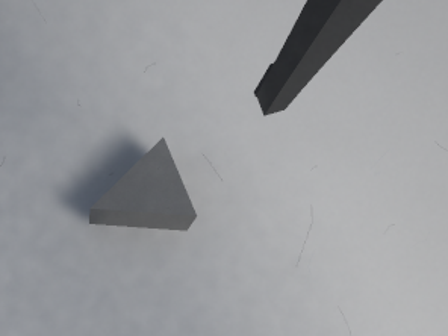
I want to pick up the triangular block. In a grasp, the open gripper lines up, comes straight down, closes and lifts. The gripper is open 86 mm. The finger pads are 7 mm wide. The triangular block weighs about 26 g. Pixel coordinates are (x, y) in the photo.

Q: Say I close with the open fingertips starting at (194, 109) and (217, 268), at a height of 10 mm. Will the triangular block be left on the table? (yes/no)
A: yes
